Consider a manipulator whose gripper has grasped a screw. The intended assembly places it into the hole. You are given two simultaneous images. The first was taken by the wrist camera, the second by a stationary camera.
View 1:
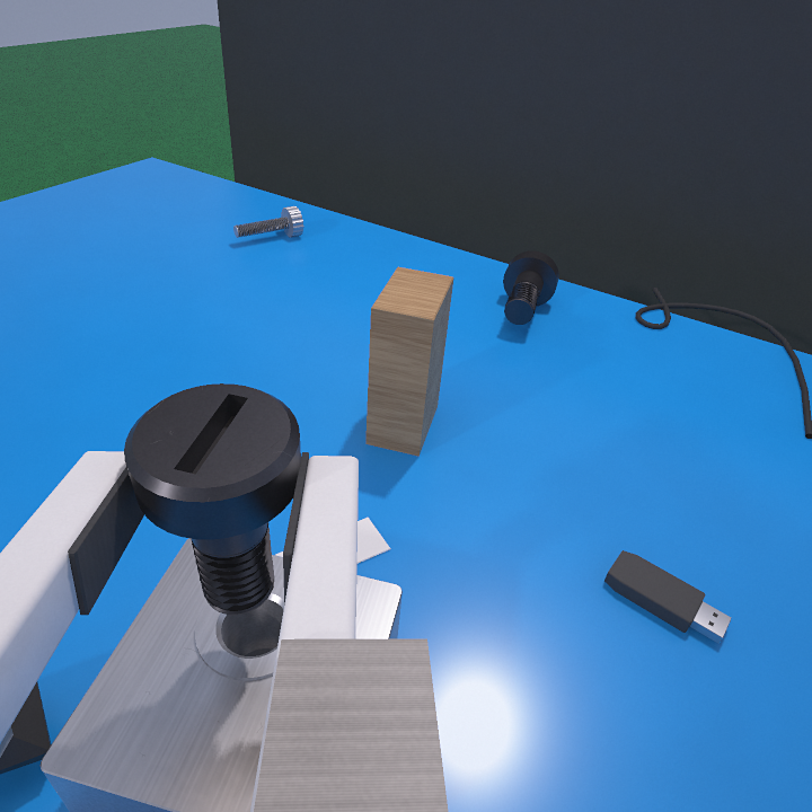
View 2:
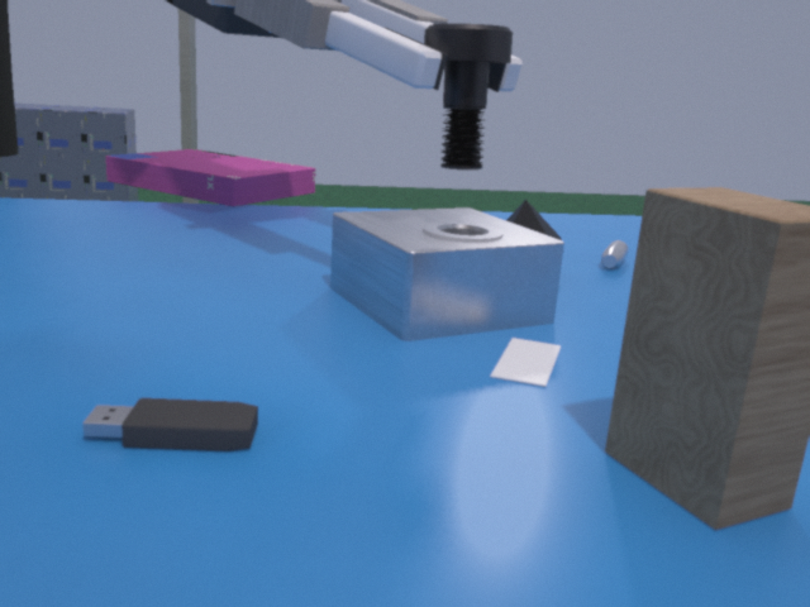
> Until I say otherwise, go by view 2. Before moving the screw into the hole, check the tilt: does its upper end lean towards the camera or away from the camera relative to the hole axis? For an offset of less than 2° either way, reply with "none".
none
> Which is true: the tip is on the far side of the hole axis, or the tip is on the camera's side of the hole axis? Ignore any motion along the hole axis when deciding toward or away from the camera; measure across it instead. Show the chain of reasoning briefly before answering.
View 2: tip at (461, 167), hole at (463, 229)
View 1: tip at (239, 585), hole at (254, 623)
Let g be the gap along the axis, d the offset away from view 2's camera, and s the offset to the right in view 2
s ≈ -3.1 mm
In view 2 it looks 27.5 mm out along the axis: 0.98 g + 0.2 d = 27.5
In view 1 it looks -2.7 mm across the axis (right is positive): -0.89 d - 0.46 s = -2.7
Solving: g = 27.1 mm, d = 4.6 mm
So: Far side
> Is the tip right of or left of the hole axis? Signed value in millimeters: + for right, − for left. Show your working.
Tip at (461, 167), hole at (463, 229)
Gap along the axis ≈ 27.2 mm
Pushed straight in, it lands at (456, 227)
Its miss has a component of 6.8 px left
Scale that way ≈ 2.19 px/mm
Offset = 6.8 / 2.19 = 3.1 mm
So: -3.1
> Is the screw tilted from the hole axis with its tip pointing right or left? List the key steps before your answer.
Tip at (461, 167)
50 mm back along its center line: (467, 51)
If it were straight, that would be at (471, 51)
The difference has a component of 3.7 px left
At about 2.32 px/mm, that's 3.7 / 2.32 = 1.6 mm
Its upper end leans asin(1.6 / 50) = 2° that way, so its tip points right
So: Right
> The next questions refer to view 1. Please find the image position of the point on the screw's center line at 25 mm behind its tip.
(230, 530)
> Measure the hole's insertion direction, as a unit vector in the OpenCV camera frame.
[-0.07, 0.78, 0.62]
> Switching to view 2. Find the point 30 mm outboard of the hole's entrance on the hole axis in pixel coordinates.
(468, 163)
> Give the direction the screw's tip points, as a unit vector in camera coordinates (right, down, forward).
[-0.03, 0.96, 0.28]
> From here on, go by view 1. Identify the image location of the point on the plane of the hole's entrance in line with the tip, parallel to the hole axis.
(247, 639)
